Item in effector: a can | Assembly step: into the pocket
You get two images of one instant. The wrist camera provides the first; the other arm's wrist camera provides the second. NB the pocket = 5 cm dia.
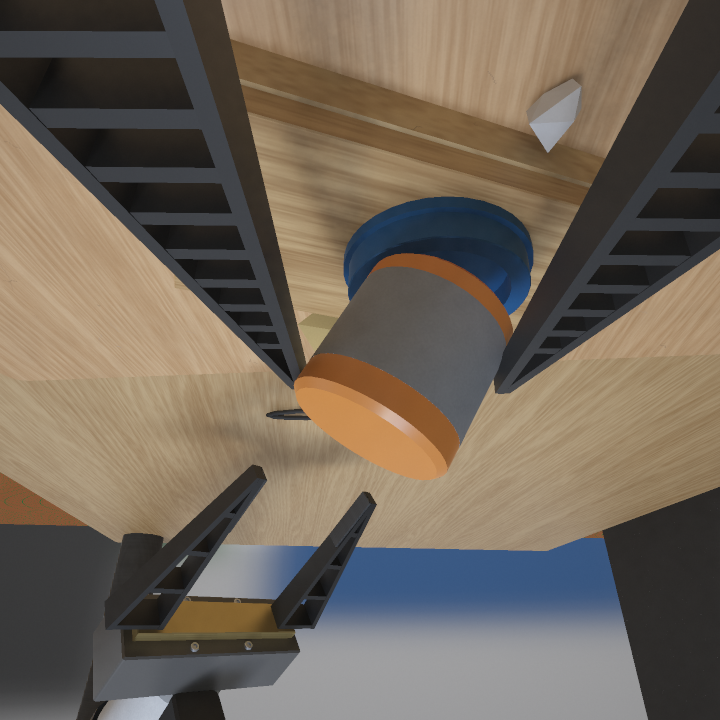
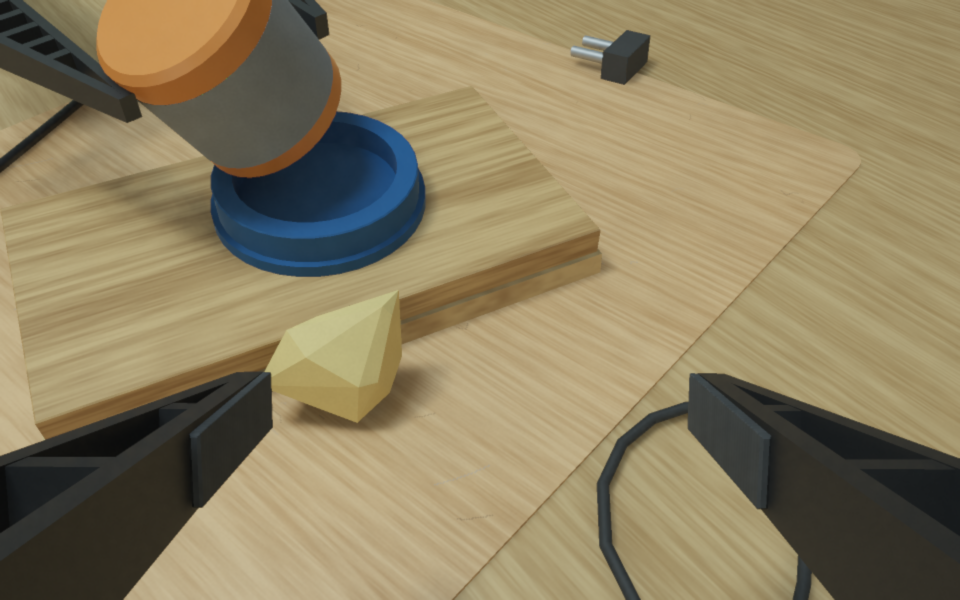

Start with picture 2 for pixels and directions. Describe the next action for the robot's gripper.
Swing the can's rear end 25° right and 15° away from the camera, pivoting on its leading end. Move the can 9.1 mm right and 12.2 mm toward the camera. Then guide it straight in.
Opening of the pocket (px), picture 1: (437, 296)
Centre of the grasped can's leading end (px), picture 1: (440, 306)
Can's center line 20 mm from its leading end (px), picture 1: (410, 356)
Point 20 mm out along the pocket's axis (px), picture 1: (439, 346)
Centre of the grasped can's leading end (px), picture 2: (274, 111)
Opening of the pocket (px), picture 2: (315, 168)
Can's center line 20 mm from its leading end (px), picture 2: (234, 70)
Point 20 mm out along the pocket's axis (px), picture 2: (306, 112)
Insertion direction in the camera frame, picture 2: [-0.02, 0.68, 0.73]
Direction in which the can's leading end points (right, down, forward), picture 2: [0.33, 0.37, 0.87]
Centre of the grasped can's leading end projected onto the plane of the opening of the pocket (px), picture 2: (281, 149)
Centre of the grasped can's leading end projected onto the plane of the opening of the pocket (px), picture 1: (438, 270)
